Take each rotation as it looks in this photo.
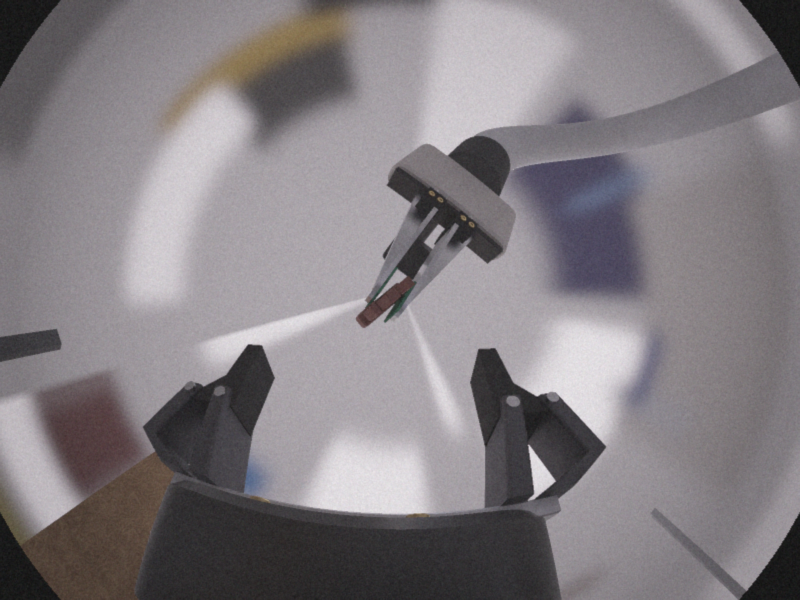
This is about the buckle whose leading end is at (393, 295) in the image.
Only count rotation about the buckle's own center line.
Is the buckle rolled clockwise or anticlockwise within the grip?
Clockwise
